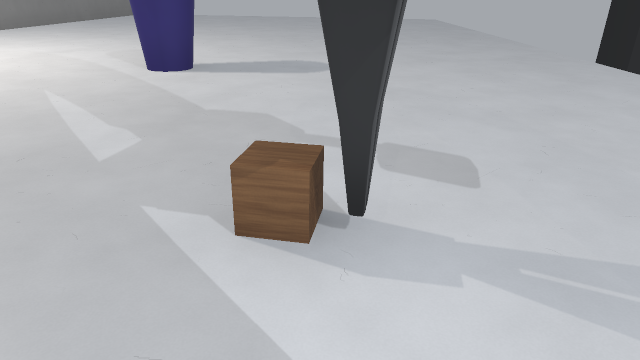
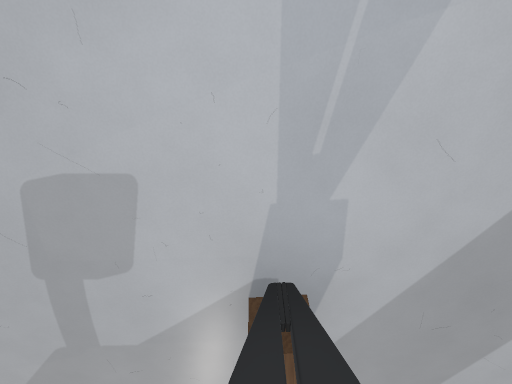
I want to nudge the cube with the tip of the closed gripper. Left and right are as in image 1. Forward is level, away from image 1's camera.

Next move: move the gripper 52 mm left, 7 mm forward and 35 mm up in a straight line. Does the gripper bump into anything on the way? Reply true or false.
true
